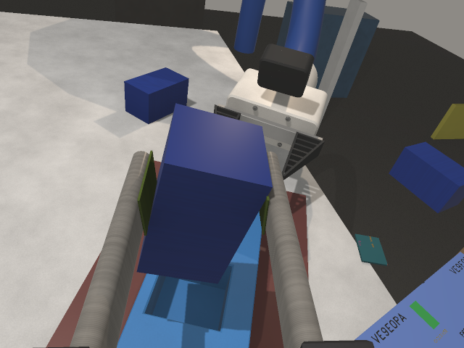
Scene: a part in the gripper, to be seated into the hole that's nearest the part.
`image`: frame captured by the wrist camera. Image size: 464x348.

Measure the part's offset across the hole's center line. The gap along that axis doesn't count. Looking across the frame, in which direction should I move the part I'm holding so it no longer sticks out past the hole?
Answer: To the right.
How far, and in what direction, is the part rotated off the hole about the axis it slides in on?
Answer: 11 degrees counterclockwise
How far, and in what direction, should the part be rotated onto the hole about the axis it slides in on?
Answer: 11 degrees clockwise
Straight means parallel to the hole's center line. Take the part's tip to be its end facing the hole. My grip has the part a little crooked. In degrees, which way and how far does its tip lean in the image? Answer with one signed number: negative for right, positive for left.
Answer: 9°
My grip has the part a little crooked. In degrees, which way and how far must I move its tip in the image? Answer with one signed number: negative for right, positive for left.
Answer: -9°
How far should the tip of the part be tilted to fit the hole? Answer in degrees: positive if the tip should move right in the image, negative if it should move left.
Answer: +9°
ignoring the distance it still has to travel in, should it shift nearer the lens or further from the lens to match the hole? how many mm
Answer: further from the lens, 1.6 mm
